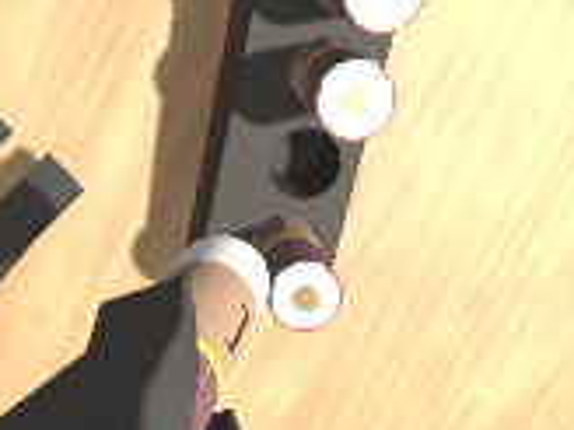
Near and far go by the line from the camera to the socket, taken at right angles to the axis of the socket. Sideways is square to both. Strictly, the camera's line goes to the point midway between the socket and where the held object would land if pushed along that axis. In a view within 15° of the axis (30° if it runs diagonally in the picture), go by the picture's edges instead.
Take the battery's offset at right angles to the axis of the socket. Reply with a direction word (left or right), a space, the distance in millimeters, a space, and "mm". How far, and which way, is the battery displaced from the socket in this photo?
left 30.8 mm
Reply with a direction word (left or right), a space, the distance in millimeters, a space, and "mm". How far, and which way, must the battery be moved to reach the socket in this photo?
right 30.8 mm
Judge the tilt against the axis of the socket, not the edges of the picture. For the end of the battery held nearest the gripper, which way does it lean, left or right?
left
